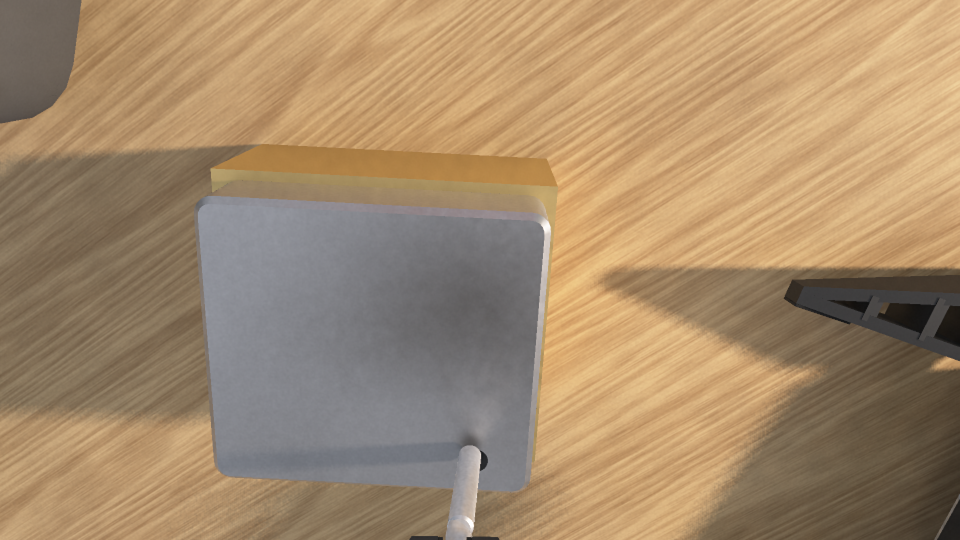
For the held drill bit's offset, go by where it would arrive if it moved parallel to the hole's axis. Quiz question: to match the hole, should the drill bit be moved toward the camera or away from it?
Away from it
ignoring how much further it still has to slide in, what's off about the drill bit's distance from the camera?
it's too close
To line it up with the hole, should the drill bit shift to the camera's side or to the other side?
the other side
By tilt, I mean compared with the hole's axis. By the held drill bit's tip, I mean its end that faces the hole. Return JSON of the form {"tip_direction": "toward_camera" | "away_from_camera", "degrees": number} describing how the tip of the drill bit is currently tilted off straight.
{"tip_direction": "away_from_camera", "degrees": 5.0}
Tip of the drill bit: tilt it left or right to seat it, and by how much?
Left by 2.0°
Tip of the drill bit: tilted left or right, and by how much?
Right by 2.0°
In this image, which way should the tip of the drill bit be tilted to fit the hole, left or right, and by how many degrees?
Left, 2.0 degrees
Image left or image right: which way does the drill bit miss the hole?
Image left
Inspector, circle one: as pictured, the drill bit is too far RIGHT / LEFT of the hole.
Left
